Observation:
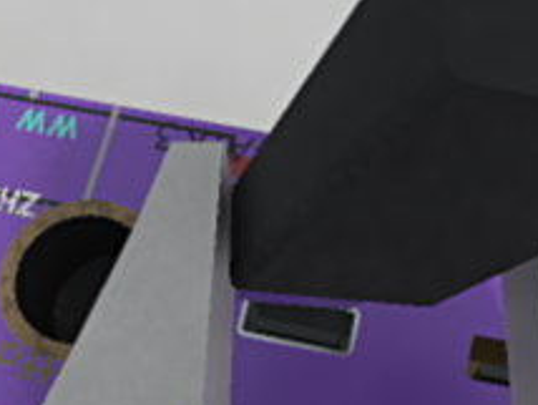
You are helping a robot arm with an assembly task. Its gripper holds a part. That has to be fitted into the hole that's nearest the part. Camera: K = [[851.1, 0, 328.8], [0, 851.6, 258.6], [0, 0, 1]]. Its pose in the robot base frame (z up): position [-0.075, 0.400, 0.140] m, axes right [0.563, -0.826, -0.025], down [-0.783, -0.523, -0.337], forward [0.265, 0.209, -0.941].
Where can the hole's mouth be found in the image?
(298, 321)

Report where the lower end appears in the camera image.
(292, 281)

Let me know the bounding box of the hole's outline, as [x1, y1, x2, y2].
[240, 290, 356, 353]

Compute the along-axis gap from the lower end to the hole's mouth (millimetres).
16.7 mm

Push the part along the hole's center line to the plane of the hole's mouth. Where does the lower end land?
(302, 328)

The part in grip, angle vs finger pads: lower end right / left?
Left

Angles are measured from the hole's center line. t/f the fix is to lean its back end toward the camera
false

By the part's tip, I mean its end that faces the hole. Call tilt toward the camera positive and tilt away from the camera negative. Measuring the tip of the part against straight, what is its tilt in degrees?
-8°

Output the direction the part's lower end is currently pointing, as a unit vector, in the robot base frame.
[-0.15, 0.33, -0.93]

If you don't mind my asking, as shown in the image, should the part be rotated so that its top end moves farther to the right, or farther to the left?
Its top end should move 19° farther to the left.

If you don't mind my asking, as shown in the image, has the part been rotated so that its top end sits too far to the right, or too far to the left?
Its top end sits 19° too far to the right.

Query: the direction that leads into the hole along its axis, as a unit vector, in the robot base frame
[0.00, 0.00, -1.00]

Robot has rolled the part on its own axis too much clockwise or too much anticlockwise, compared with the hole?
anticlockwise

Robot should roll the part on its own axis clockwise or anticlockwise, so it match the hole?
clockwise

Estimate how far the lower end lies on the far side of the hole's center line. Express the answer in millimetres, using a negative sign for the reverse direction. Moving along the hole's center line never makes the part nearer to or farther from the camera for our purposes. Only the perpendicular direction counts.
-0.8
